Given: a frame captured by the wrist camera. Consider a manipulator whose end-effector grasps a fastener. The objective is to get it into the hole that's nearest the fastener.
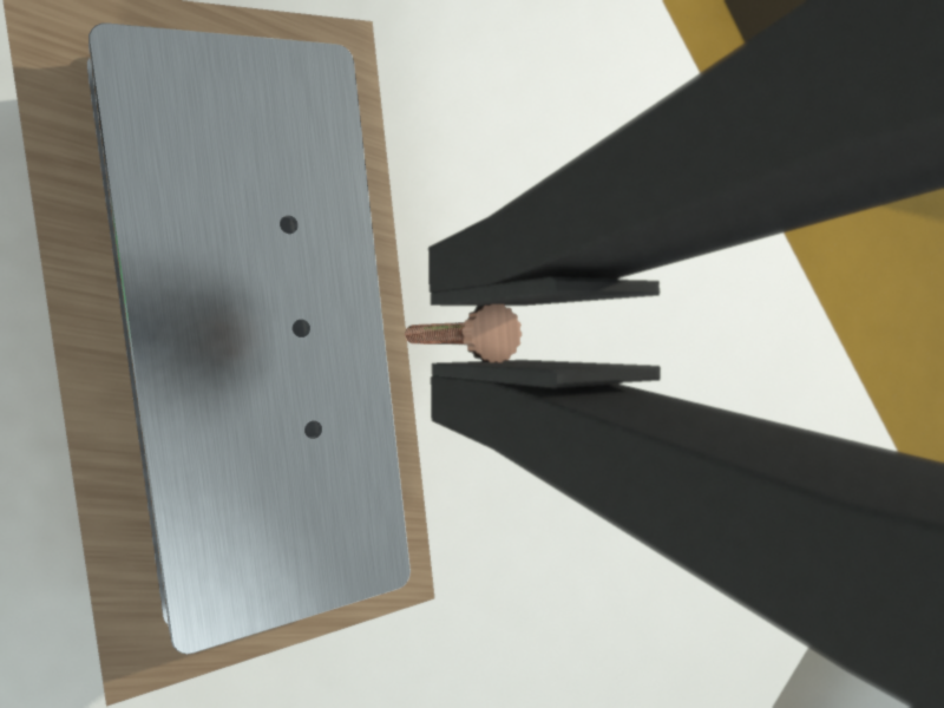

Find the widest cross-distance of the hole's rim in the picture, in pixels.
19 px

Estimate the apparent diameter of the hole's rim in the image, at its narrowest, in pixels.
18 px

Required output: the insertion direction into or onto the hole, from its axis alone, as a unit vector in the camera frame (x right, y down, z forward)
[-0.49, -0.02, 0.87]

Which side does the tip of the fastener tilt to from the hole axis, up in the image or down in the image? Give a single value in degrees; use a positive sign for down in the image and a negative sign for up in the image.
0.0

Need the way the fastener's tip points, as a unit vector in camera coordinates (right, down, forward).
[-0.49, -0.02, 0.87]

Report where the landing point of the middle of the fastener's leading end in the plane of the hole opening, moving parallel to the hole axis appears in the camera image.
(300, 336)

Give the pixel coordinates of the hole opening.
(301, 328)

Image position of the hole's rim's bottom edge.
(301, 337)

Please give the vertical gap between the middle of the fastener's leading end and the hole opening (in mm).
81 mm

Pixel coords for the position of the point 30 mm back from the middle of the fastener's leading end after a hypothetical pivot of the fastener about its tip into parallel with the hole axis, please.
(490, 333)

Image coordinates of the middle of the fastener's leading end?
(413, 334)

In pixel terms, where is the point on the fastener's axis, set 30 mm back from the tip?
(490, 333)
